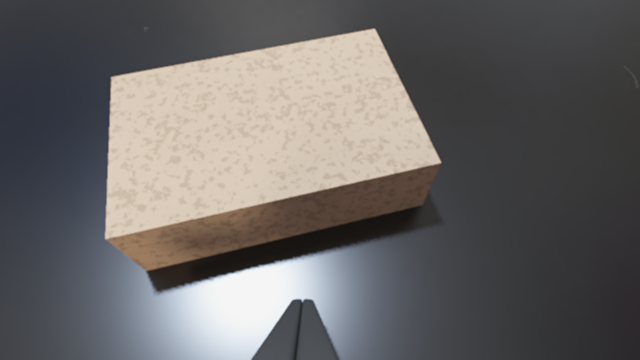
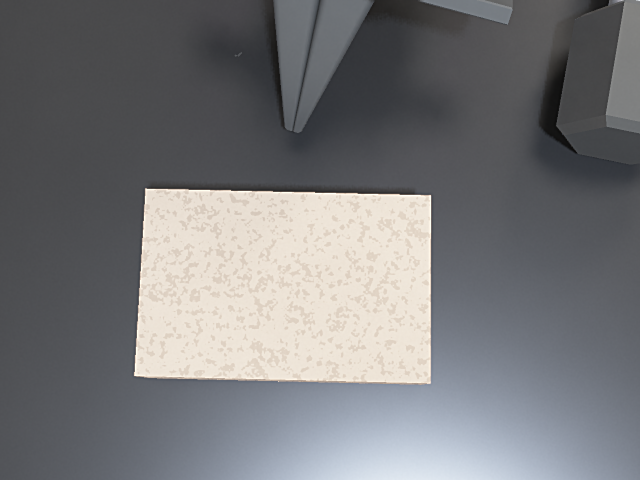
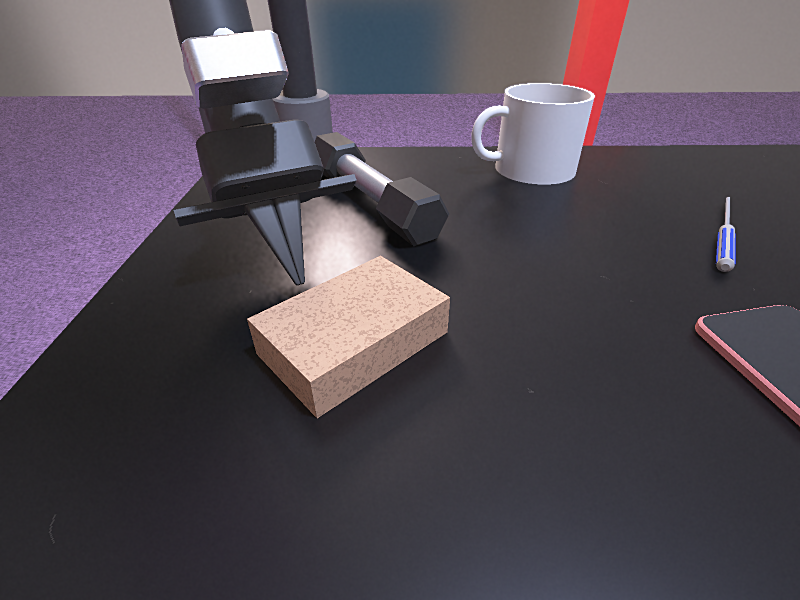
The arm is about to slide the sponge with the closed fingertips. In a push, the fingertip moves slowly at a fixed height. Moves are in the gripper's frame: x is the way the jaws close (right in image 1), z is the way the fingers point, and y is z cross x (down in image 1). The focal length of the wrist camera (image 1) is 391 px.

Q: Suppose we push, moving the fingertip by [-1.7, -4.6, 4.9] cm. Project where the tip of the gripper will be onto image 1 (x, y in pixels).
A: [265, 122]

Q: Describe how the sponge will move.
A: It slides along with almost no turn.

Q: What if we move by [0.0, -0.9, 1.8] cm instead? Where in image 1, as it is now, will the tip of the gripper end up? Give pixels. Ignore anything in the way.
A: [305, 248]

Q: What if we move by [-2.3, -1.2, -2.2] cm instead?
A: [194, 311]

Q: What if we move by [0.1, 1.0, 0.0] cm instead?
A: [306, 332]
